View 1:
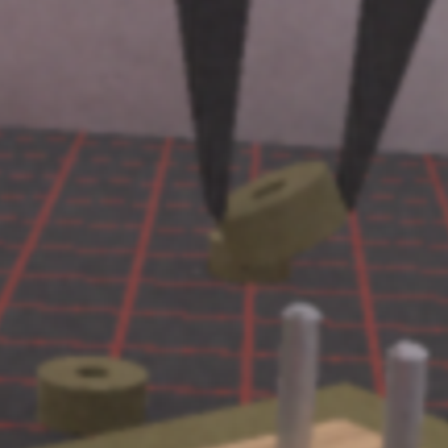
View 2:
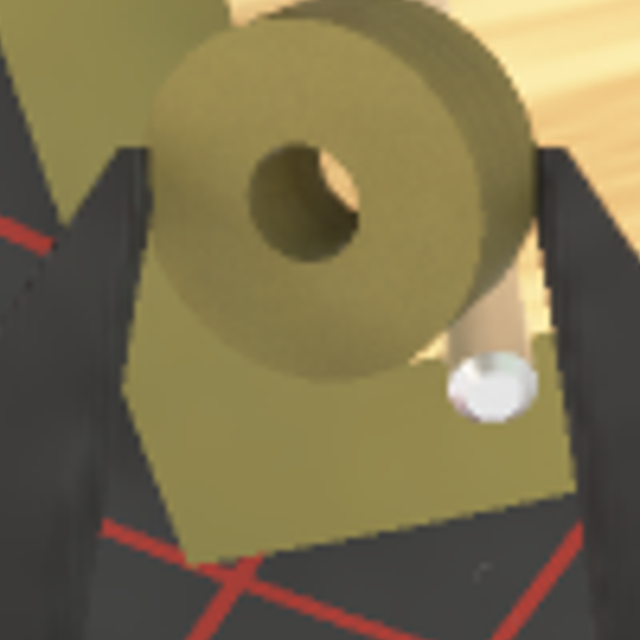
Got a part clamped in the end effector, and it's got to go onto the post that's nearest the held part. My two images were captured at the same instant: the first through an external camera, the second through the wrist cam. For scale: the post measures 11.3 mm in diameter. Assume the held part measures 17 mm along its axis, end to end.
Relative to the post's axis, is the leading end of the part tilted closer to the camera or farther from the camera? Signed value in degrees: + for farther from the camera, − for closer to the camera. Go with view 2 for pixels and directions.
13
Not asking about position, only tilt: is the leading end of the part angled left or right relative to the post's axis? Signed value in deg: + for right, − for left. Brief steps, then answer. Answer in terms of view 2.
Leading end at (372, 160)
10 mm back along its center line: (331, 186)
If it were straight, that would be at (374, 206)
The difference has a component of 41.2 px left
At about 10.06 px/mm, that's 41.2 / 10.06 = 4.1 mm
Its back end leans asin(4.1 / 10) = 24° that way, so its leading end points right
Answer: 24
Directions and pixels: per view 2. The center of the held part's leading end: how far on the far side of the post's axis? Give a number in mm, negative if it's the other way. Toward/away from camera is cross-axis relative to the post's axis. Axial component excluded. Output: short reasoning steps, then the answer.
View 2: leading end at (372, 160), post at (412, 84)
View 1: leading end at (290, 239), post at (302, 308)
Let g be the gap along the axis, d the offset away from view 2's camera, and s the offset to the right in view 2
s ≈ -4.8 mm
In view 2 it looks 7.7 mm out along the axis: 0.42 g + 0.91 d + 0.02 s = 7.7
In view 1 it looks 20.1 mm out along the axis: 0.96 g - 0.22 d + 0.14 s = 20.1
Solving: g = 21.3 mm, d = -1.3 mm
Answer: -1.3
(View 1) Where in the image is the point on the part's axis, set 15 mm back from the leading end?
(270, 194)
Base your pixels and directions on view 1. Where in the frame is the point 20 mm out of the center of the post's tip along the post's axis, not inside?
(306, 243)
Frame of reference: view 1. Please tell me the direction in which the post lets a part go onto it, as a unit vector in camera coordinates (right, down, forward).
[-0.08, 0.96, 0.27]
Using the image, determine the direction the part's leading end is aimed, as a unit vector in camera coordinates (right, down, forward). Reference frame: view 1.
[0.38, 0.87, 0.31]
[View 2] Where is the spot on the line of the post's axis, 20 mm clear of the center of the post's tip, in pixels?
(418, 162)
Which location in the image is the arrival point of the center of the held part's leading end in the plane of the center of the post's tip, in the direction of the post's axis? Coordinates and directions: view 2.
(369, 77)
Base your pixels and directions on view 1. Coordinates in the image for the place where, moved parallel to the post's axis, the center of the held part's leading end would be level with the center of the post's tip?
(286, 308)
